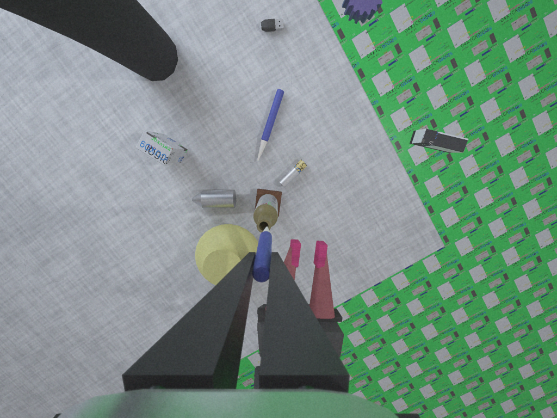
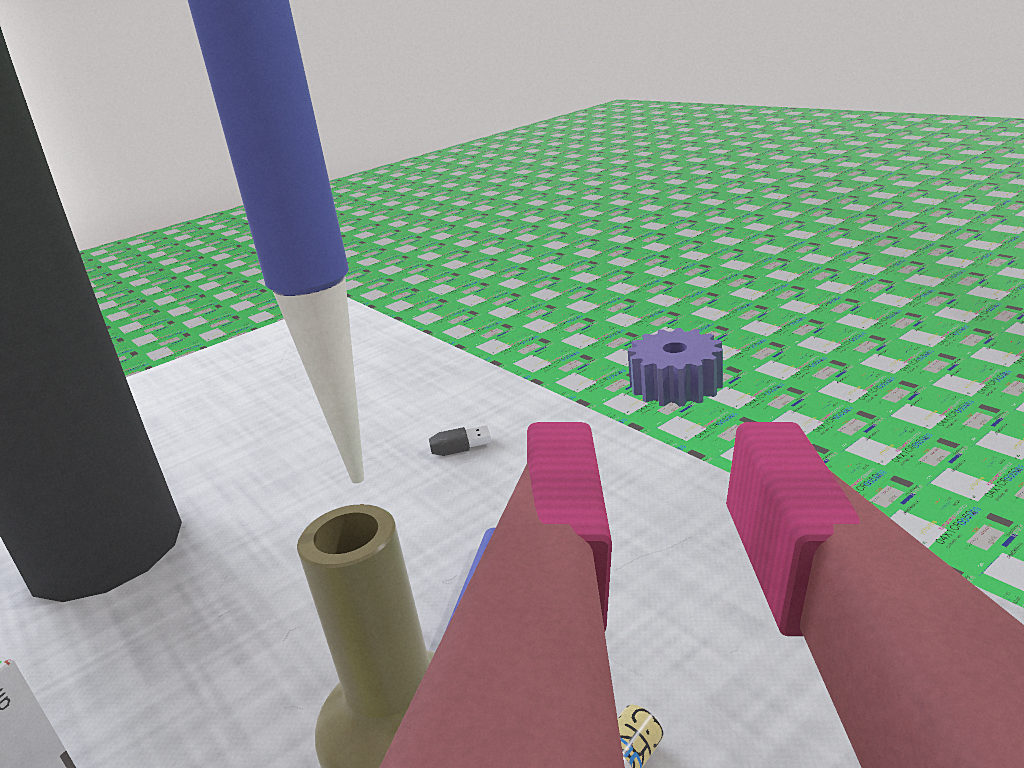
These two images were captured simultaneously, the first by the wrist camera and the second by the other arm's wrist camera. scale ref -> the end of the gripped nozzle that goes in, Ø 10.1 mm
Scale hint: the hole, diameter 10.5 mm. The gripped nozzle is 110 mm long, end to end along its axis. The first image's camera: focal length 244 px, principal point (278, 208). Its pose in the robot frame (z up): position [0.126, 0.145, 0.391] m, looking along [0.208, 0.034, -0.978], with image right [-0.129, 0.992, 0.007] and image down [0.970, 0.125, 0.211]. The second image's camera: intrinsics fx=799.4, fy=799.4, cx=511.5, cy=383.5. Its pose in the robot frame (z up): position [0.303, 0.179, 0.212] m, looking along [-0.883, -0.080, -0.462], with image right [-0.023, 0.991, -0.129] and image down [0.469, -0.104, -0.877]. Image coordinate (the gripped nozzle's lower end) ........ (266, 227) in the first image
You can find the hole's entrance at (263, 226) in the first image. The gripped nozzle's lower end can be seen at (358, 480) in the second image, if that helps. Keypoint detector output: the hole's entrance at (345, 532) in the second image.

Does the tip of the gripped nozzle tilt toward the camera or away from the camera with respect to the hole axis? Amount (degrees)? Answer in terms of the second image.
Toward, 1.4°

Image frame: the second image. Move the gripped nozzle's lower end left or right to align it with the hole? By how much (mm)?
Left, 4.0 mm

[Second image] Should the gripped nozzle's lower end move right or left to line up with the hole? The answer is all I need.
Left

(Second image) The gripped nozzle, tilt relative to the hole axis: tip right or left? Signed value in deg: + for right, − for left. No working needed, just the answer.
-0.8

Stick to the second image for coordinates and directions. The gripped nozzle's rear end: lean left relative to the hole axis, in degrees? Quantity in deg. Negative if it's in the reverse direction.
-0.8
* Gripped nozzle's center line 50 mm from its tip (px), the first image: (265, 242)
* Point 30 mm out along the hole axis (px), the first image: (262, 234)
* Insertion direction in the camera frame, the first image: [-0.01, -0.21, 0.98]
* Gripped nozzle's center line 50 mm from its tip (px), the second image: (277, 156)
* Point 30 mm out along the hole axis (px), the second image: (298, 366)
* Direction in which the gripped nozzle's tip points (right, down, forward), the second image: [0.12, 0.89, 0.44]
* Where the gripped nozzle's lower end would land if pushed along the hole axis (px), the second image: (369, 524)
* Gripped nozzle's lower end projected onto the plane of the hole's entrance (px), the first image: (267, 225)
